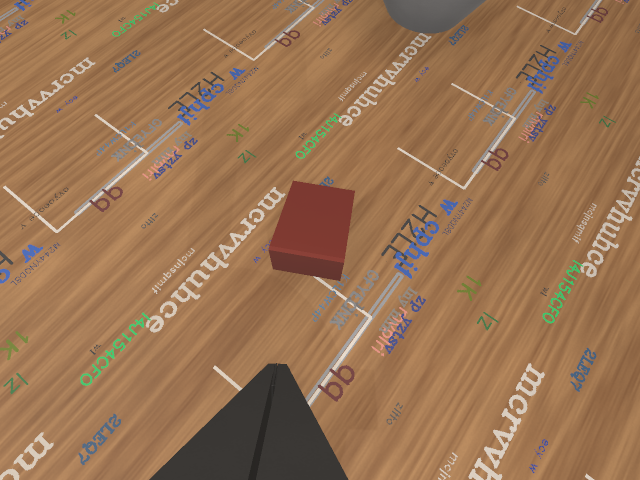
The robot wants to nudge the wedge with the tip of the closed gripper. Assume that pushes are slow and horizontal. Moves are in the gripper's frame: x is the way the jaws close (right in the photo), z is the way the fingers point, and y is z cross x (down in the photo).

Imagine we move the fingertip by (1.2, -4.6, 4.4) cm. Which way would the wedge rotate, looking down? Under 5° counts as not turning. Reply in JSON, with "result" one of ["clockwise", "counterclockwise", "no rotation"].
{"result": "no rotation"}

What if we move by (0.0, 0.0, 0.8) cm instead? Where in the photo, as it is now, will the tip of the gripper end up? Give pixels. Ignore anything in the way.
(279, 361)

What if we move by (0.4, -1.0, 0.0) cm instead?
(287, 354)

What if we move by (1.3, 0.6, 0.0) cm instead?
(307, 386)
